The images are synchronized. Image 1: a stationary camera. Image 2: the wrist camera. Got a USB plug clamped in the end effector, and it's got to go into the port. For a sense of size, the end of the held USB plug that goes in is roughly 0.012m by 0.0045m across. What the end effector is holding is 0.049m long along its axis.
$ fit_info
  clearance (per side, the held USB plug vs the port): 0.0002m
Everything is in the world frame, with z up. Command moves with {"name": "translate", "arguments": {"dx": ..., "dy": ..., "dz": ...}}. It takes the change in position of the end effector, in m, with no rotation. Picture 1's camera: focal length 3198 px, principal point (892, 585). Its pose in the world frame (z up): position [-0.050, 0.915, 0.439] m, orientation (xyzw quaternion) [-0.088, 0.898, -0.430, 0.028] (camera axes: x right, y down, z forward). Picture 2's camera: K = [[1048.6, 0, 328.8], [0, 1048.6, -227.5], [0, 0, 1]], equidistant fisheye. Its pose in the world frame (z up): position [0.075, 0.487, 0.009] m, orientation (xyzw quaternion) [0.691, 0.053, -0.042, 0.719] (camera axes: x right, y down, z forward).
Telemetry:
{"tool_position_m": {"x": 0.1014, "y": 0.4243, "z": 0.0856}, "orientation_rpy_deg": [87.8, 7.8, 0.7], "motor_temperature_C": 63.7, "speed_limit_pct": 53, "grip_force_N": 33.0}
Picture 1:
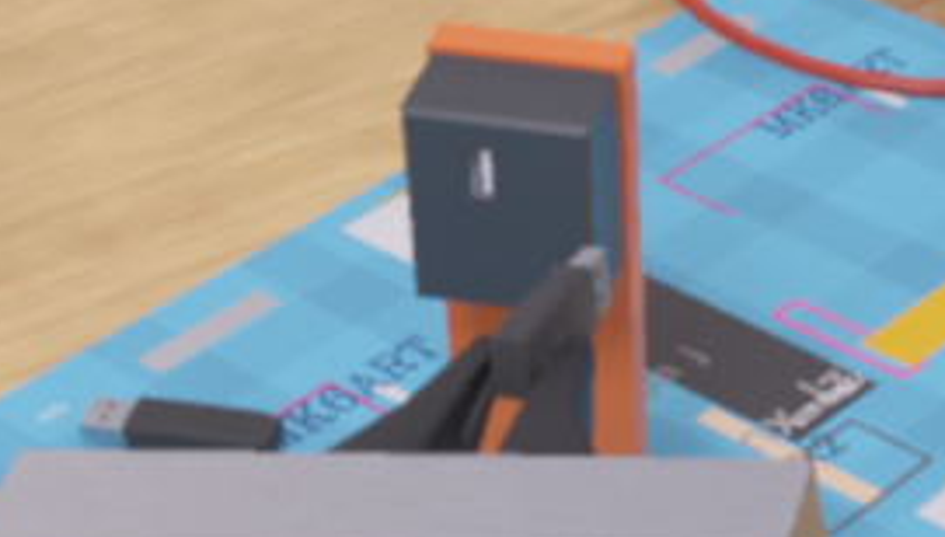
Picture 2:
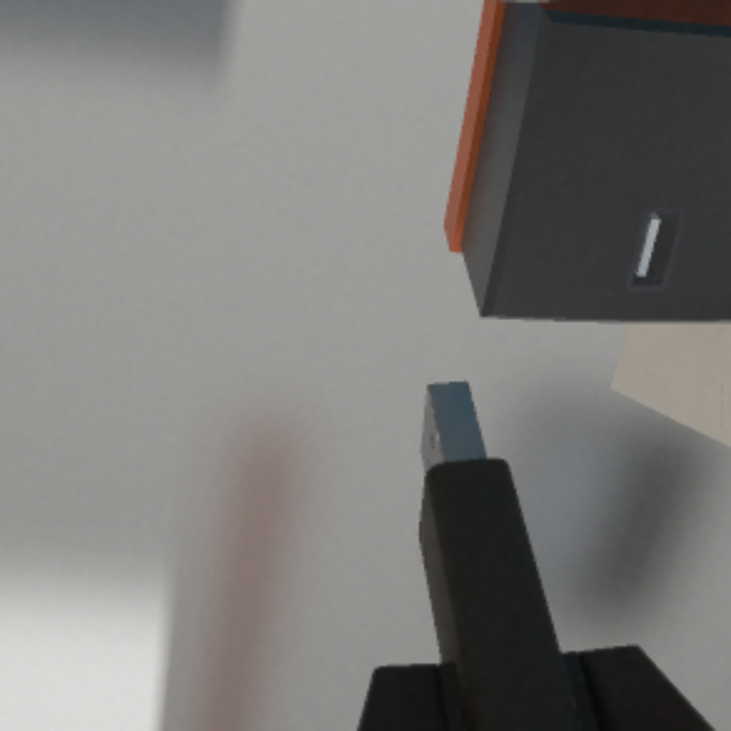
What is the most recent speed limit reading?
53%
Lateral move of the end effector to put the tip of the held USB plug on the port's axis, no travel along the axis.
{"name": "translate", "arguments": {"dx": 0.0356, "dy": 0.0000, "dz": -0.0038}}
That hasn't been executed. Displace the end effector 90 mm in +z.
{"name": "translate", "arguments": {"dx": 0.0000, "dy": 0.0000, "dz": 0.0900}}
